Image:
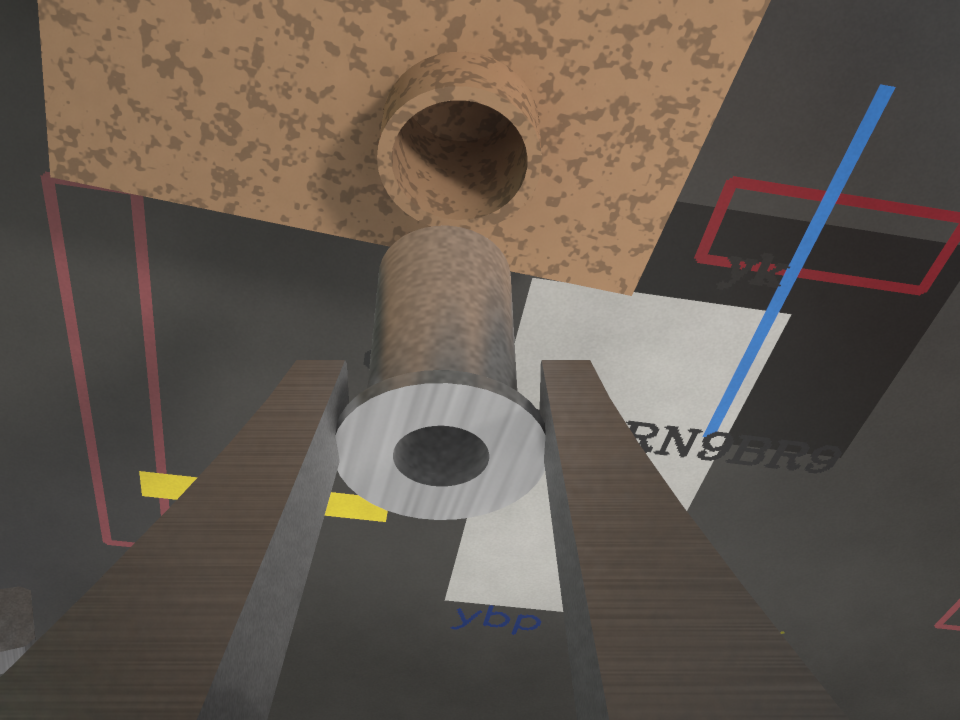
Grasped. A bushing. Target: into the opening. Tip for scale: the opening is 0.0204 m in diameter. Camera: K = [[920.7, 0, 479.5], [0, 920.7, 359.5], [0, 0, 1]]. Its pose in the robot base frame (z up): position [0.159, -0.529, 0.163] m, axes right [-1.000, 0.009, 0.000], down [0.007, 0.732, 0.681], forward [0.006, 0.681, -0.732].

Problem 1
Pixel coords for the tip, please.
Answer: (444, 278)
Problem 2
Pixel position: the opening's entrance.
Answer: (459, 163)
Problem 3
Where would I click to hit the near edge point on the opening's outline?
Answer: (462, 100)
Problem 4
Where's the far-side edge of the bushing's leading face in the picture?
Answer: (443, 326)
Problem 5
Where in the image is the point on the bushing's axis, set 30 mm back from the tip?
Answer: (441, 439)
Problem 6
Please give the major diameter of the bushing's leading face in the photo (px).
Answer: 132 px
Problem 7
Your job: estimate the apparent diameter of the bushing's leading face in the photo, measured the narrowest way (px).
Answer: 101 px
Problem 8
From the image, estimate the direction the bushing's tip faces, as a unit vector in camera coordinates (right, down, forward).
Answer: [-0.01, -0.71, 0.71]
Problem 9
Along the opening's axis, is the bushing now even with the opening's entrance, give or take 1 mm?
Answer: No
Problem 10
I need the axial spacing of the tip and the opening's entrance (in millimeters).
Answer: 16 mm
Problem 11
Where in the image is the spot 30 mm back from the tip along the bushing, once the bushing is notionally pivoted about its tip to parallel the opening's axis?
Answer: (437, 432)
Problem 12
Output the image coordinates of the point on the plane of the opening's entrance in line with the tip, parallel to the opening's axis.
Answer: (447, 216)
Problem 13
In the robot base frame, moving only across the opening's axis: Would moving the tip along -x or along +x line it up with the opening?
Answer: -x
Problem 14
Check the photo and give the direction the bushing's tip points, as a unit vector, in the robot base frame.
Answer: [0.01, -0.04, -1.00]
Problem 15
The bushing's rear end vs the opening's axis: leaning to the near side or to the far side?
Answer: Far side
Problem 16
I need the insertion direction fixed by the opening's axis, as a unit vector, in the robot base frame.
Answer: [0.00, 0.00, -1.00]
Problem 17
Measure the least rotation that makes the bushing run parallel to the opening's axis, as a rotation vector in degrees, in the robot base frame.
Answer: [2, 1, 0]
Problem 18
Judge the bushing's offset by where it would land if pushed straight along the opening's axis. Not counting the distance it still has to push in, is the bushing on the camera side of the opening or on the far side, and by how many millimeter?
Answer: On the far side, 10 mm.
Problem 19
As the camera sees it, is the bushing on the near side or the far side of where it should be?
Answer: the far side
